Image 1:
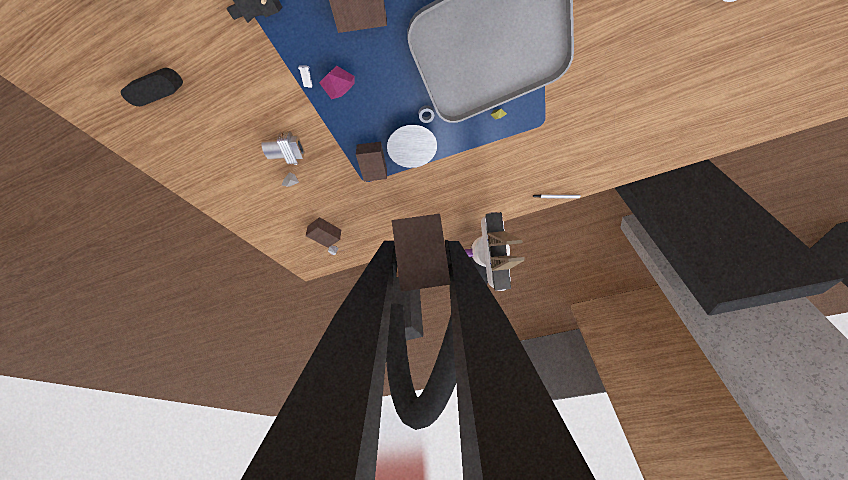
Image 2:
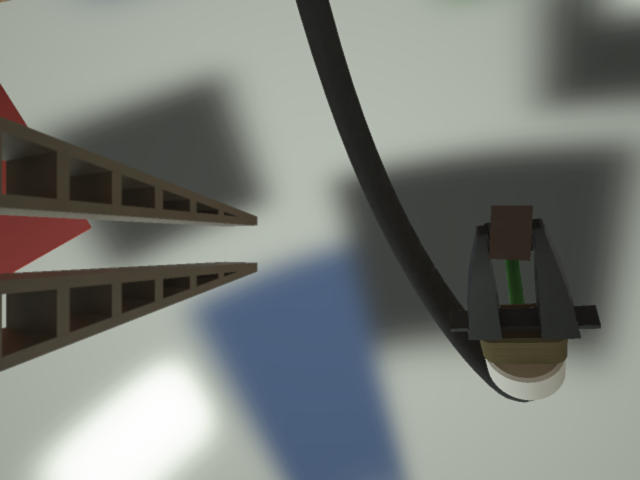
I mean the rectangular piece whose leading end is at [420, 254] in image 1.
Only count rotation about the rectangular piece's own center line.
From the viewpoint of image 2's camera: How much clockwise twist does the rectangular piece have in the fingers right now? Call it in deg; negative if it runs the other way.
9
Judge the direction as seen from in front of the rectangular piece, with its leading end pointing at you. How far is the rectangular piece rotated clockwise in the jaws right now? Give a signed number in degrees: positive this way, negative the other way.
9
